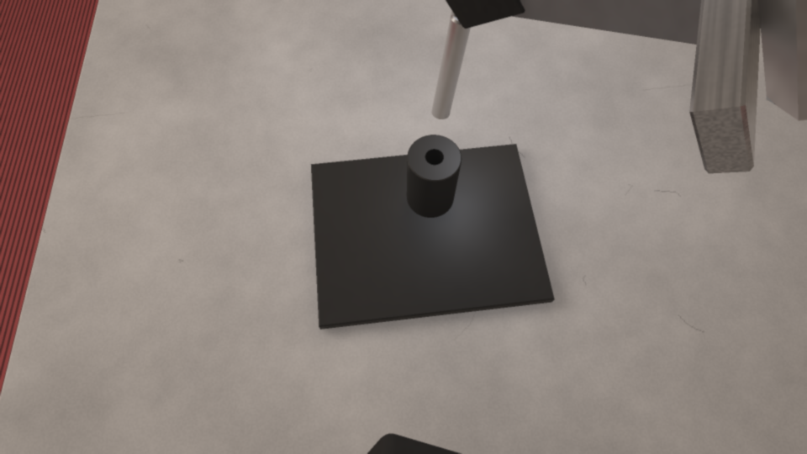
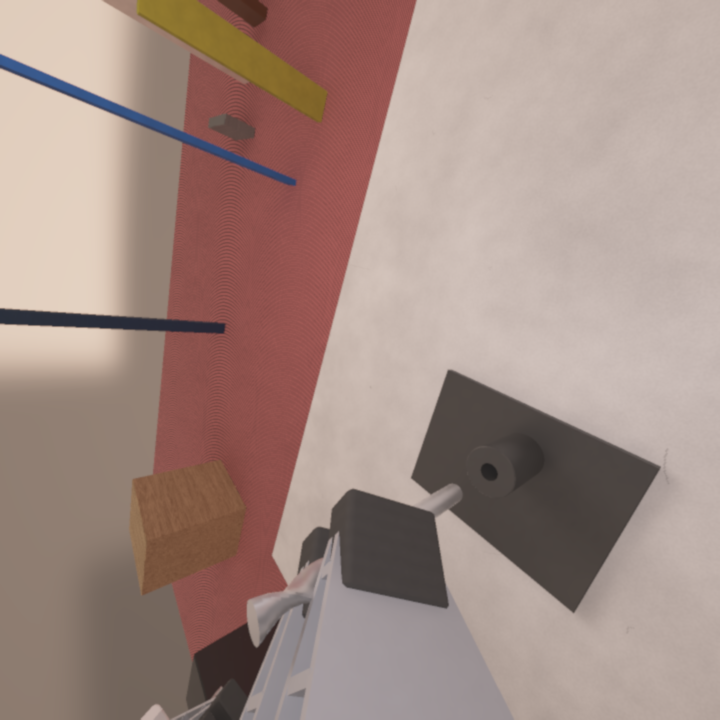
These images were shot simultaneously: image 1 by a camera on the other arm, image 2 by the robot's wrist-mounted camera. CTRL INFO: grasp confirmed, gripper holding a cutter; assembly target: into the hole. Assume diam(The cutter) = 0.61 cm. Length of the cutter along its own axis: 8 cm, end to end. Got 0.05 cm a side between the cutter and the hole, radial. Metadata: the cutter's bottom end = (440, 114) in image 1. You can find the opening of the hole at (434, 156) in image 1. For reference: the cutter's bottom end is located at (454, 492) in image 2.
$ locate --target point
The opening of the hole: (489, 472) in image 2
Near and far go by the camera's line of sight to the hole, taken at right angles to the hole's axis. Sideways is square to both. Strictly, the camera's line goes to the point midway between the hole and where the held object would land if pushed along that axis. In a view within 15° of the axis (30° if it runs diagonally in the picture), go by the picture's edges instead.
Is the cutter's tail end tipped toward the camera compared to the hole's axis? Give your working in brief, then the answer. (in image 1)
Leading end at (440, 114)
30 mm back along its center line: (457, 35)
If it were straight, that would be at (447, 48)
The difference has a component of 14.5 px away from the camera
At about 2.74 px/mm, that's 14.5 / 2.74 = 5.3 mm
Its tail end leans asin(5.3 / 30) = 10° that way, so its leading end points toward the camera
Final answer: no
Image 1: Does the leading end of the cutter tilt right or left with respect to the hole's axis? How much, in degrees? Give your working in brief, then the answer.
Leading end at (440, 114)
30 mm back along its center line: (457, 35)
If it were straight, that would be at (447, 48)
The difference has a component of 8.7 px right
At about 3.6 px/mm, that's 8.7 / 3.6 = 2.4 mm
Its tail end leans asin(2.4 / 30) = 5° that way, so its leading end points left
Final answer: 5° left
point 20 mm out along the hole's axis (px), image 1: (437, 125)
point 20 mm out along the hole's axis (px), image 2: (463, 485)
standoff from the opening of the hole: 26.9 mm
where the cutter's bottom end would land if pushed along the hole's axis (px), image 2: (489, 473)
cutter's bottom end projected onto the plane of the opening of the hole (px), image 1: (435, 157)
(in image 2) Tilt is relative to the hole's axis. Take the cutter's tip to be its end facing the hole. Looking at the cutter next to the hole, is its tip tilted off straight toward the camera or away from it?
Its tip is tilted off away from the camera.
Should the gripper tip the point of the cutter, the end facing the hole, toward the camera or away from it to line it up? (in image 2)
Toward the camera
